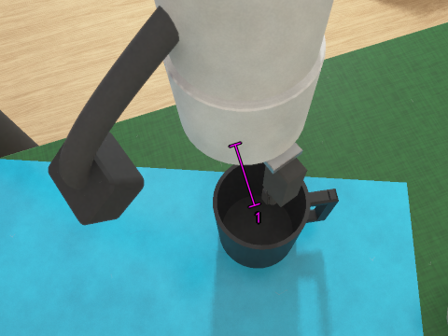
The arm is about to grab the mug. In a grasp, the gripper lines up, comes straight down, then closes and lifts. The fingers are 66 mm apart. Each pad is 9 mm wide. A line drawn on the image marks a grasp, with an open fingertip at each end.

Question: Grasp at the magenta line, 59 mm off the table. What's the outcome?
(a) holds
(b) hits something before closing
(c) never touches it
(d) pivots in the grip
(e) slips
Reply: a
